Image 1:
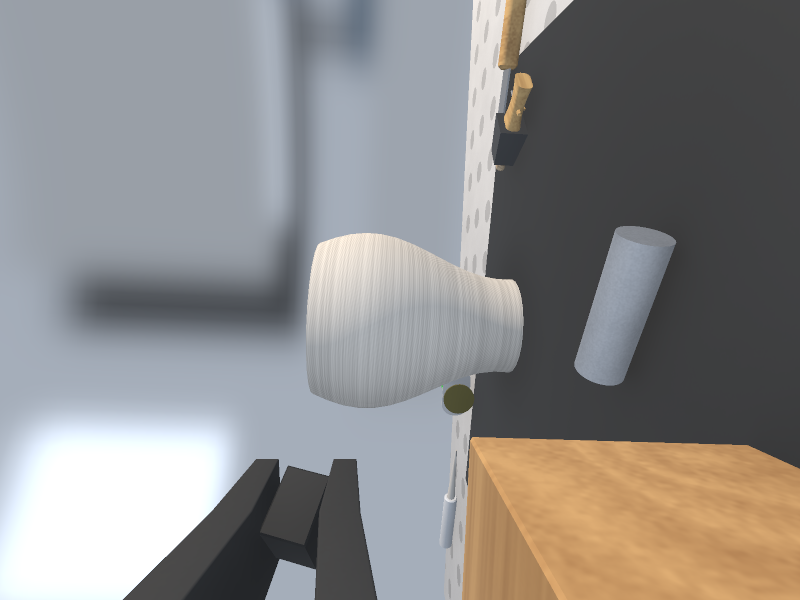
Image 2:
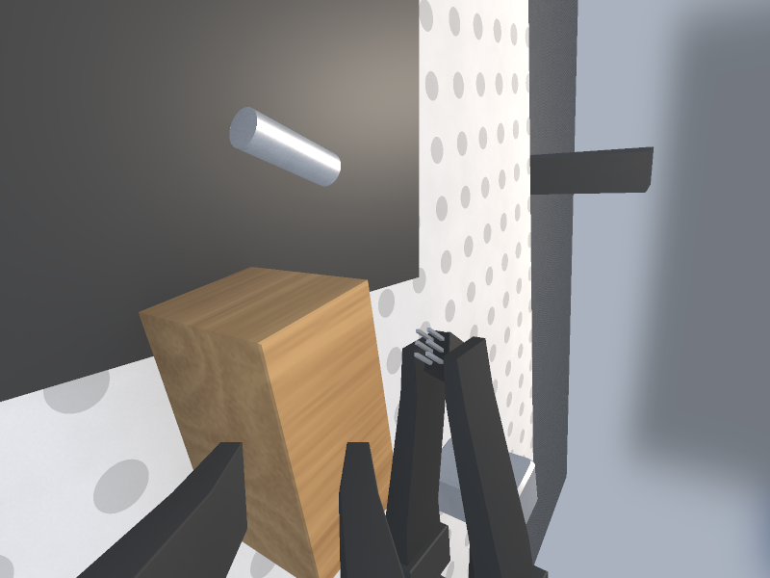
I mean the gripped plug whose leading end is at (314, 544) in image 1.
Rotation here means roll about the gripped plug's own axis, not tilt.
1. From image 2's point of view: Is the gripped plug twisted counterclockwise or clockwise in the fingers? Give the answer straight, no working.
counterclockwise

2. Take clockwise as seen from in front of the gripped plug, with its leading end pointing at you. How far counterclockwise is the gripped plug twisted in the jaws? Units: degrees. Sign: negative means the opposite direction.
14

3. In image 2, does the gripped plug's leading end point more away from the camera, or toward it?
toward

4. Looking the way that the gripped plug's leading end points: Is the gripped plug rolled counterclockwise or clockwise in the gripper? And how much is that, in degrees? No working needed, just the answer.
clockwise, 14°
